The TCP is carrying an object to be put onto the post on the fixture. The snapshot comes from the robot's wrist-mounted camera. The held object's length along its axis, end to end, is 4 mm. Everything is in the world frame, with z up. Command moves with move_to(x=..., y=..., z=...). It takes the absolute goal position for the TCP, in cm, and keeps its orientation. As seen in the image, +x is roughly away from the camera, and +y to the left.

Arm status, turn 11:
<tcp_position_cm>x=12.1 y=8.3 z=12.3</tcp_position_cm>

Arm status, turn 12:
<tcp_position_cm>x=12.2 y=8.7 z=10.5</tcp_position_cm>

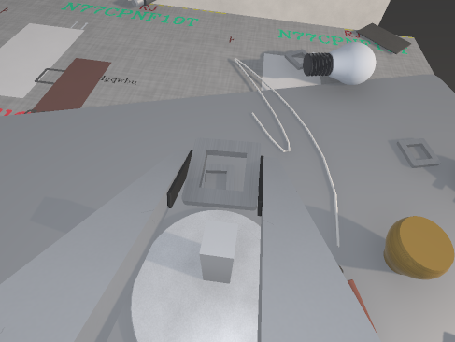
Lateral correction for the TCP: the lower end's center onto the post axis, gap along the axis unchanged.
move_to(x=11.0, y=8.7, z=10.5)
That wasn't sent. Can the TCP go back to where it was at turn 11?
move_to(x=12.1, y=8.3, z=12.3)
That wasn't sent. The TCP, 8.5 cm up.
move_to(x=12.2, y=8.7, z=19.0)
